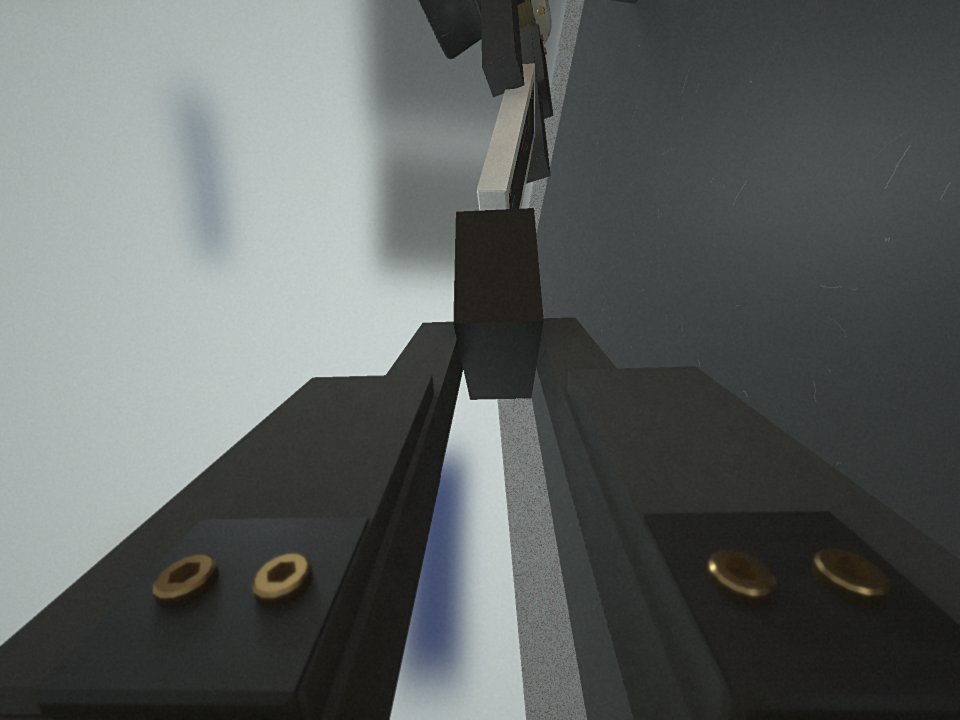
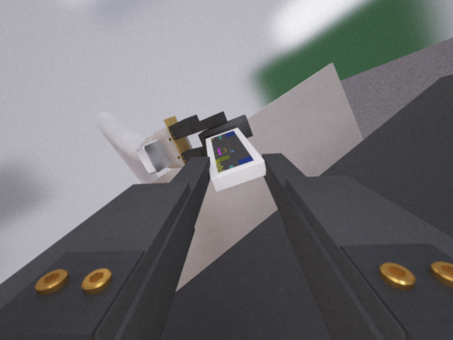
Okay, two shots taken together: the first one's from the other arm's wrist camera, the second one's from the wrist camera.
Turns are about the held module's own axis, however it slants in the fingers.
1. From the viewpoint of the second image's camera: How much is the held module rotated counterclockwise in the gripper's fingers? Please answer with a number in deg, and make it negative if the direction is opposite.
14
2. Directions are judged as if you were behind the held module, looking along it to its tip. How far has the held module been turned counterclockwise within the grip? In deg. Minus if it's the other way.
14
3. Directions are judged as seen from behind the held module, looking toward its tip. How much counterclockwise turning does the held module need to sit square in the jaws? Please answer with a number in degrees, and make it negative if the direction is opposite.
-14
